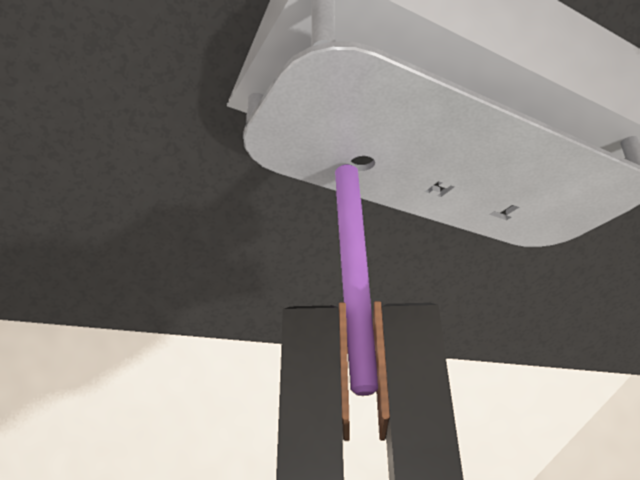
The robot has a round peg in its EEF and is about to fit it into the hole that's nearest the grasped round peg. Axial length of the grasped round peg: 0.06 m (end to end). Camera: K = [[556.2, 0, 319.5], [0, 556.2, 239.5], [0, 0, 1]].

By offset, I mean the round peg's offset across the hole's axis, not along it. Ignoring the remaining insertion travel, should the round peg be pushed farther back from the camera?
No.
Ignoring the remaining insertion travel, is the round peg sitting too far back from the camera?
Yes.
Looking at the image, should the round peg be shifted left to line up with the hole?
No
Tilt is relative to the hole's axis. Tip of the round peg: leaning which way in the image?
Left
